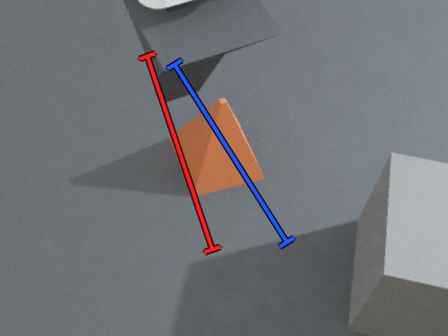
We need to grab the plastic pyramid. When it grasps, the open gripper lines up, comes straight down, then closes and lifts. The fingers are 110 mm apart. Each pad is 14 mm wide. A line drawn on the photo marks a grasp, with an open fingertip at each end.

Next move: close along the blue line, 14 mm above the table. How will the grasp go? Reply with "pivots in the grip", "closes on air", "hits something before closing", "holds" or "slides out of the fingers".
holds
